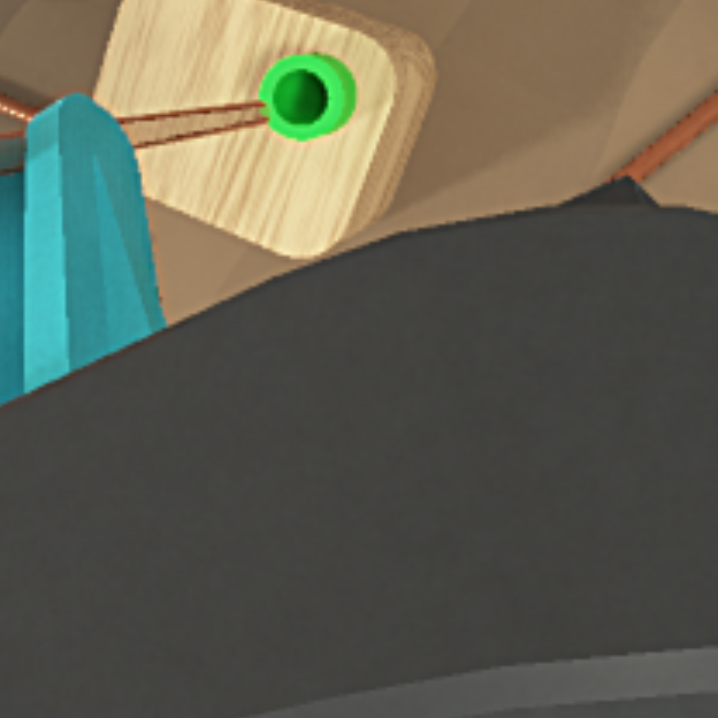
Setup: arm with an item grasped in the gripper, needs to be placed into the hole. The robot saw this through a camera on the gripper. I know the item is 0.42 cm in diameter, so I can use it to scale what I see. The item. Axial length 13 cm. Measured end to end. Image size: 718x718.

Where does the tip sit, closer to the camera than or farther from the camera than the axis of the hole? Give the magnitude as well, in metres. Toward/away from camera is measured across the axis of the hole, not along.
0.005 m closer
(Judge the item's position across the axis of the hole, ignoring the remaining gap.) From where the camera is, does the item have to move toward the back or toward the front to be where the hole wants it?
back
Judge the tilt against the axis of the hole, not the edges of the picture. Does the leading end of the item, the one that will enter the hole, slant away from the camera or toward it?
away
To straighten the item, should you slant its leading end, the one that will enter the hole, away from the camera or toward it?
toward
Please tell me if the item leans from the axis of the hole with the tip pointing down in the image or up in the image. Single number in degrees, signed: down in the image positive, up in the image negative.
1
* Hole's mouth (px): (300, 98)
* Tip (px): (258, 113)
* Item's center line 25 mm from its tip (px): (207, 121)
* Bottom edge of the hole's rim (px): (306, 126)
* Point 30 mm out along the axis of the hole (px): (242, 110)
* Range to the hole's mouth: 24.5 cm
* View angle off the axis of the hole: 19 degrees
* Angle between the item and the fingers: 53 degrees
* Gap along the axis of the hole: 0.036 m
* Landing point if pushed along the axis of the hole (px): (326, 97)
